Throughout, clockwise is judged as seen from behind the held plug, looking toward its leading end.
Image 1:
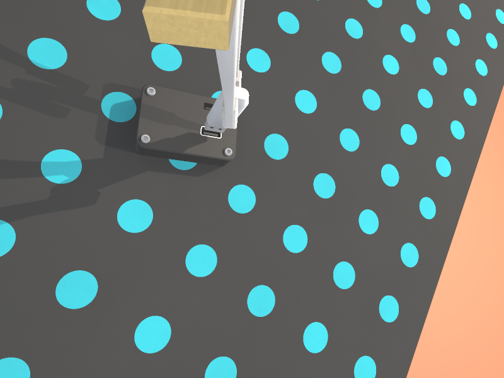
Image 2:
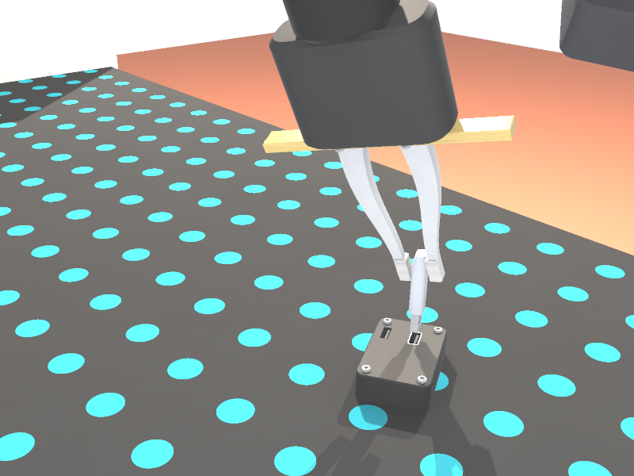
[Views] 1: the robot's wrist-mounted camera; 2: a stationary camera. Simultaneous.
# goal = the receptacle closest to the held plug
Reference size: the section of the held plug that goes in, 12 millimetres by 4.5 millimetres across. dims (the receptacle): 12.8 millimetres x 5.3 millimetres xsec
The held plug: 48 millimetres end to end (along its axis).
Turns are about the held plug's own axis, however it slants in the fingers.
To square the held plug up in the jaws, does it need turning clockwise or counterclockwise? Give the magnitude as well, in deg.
7° clockwise
